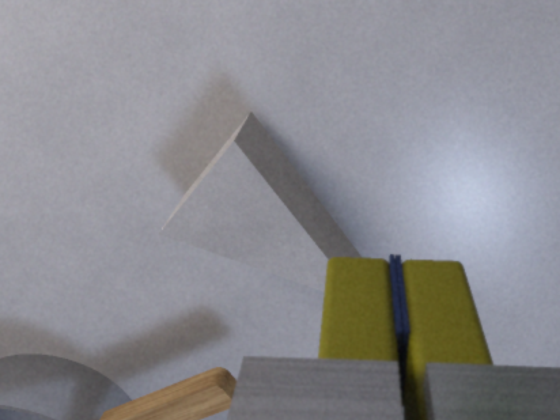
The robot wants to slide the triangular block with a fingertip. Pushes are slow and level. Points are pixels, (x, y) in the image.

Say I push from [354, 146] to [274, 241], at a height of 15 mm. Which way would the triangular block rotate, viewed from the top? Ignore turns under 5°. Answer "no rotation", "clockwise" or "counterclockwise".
clockwise
